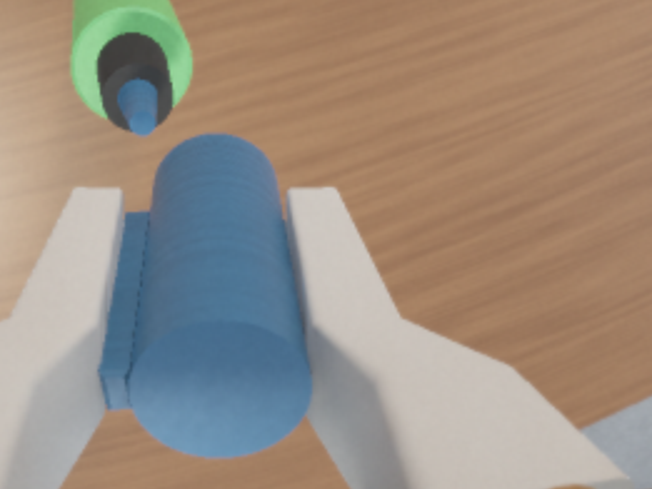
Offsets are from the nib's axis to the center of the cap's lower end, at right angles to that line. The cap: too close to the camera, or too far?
Too far
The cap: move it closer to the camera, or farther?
Closer
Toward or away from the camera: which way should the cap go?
Toward the camera
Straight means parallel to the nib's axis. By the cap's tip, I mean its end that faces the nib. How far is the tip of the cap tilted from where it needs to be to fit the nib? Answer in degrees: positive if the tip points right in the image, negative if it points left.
+8°
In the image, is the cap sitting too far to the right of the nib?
Yes
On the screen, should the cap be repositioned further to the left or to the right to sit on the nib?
It should be repositioned further to the left.
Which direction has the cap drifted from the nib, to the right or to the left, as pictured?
It has drifted to the right.
